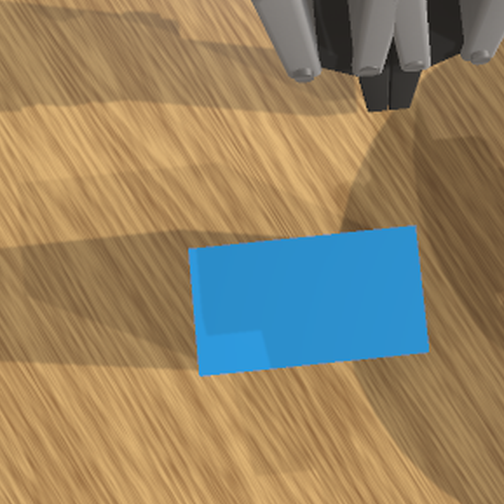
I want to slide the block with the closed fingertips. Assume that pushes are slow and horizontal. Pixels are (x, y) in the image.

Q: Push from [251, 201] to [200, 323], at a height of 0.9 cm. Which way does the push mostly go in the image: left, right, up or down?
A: down

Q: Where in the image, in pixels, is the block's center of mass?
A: [314, 304]

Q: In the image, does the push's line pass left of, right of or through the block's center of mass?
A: Left of it

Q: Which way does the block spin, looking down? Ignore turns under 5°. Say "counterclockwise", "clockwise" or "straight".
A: counterclockwise
